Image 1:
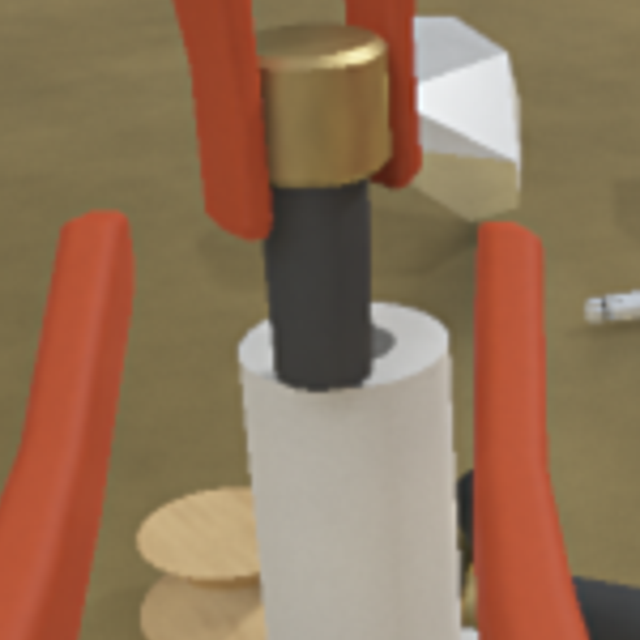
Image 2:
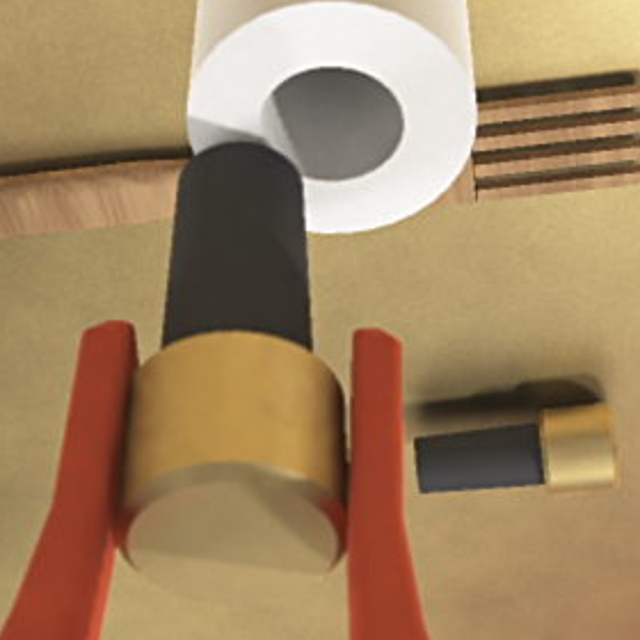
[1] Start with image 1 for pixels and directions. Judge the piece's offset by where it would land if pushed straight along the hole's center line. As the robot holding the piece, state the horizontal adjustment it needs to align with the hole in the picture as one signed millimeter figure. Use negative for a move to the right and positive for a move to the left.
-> -2.5 mm
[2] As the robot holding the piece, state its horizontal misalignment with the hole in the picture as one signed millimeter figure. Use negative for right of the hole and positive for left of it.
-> +2.5 mm
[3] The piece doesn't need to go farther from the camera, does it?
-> Yes, it does.
